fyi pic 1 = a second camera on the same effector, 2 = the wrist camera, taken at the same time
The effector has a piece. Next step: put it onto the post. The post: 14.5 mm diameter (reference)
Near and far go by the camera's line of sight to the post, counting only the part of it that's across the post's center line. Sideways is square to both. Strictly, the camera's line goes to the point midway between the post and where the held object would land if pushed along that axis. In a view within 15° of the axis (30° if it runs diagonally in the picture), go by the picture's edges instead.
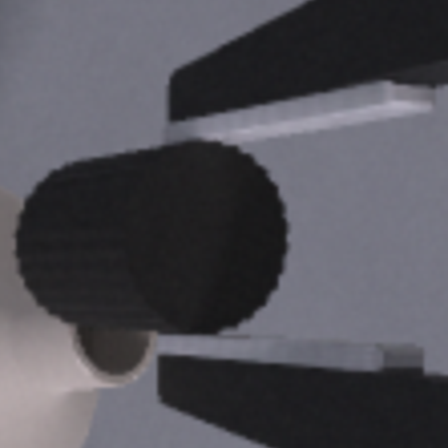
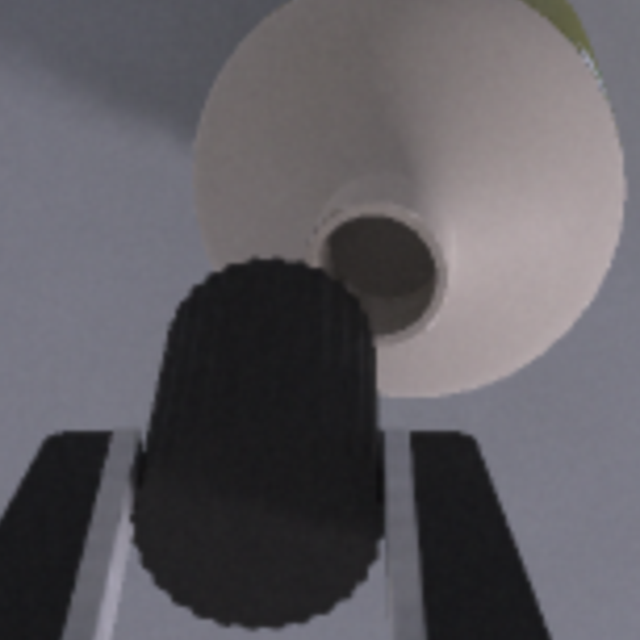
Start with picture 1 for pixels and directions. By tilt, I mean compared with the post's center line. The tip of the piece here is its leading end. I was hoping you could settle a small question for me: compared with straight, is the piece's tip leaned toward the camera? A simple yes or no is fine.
No

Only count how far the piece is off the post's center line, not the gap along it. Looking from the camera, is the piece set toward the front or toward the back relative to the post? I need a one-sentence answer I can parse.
It is set toward the front.

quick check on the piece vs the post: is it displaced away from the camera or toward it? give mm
toward the camera, 4.8 mm
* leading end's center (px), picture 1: (89, 244)
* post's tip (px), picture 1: (114, 327)
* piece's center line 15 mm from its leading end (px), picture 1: (157, 240)
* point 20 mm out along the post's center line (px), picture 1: (234, 309)
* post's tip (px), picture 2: (374, 275)
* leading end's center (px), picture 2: (271, 350)
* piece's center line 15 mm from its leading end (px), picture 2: (263, 448)
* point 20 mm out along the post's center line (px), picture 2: (350, 351)
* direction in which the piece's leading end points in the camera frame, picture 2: [0.00, -0.29, 0.96]
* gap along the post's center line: 3.8 mm
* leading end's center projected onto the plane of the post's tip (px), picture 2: (277, 336)
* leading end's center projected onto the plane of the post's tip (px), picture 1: (69, 248)

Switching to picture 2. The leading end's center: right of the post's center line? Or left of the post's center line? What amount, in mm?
left, 6.4 mm

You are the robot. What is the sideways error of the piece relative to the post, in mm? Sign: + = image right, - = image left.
-6.4 mm
